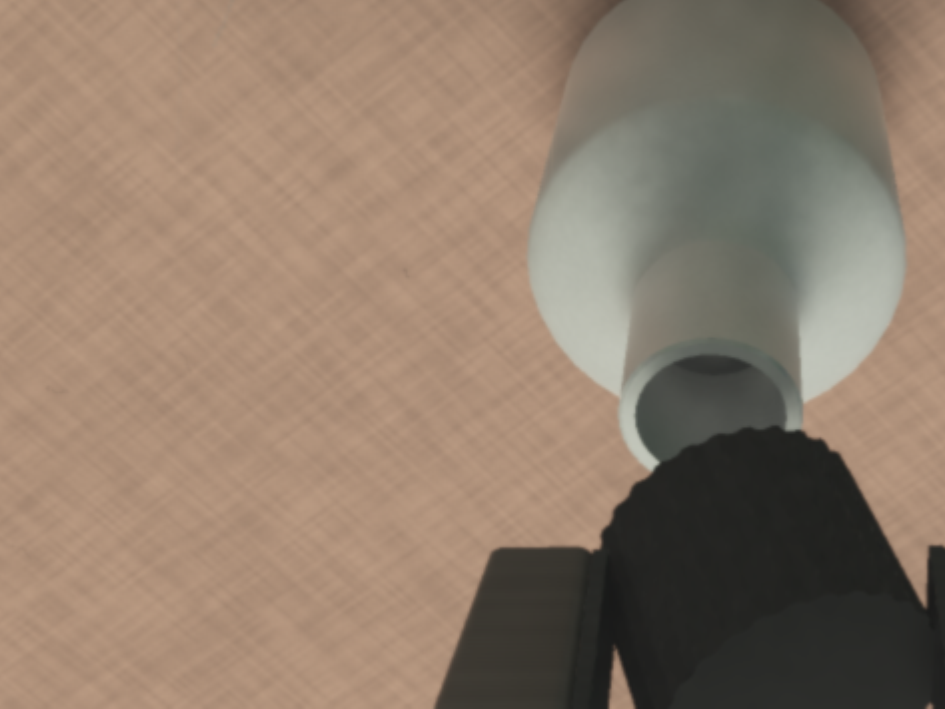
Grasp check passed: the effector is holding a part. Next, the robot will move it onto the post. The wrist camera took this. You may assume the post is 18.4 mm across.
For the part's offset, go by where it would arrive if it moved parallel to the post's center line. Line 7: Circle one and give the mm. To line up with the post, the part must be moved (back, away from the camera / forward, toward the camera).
Back, away from the camera, 3.8 mm
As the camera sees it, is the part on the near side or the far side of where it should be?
the near side
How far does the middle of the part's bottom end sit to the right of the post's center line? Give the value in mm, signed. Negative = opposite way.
+1.9
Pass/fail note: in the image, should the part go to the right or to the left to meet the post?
To the left
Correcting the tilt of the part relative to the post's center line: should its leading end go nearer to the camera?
no
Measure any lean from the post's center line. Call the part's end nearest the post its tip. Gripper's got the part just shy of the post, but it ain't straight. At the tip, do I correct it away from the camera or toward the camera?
Away
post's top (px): x=710, y=417
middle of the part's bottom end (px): x=727, y=534
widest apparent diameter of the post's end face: 185 px
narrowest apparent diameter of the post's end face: 151 px
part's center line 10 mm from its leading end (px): x=767, y=628
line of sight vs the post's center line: 39°
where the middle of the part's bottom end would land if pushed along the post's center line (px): x=730, y=386
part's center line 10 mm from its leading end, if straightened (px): x=725, y=626
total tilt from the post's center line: 20°
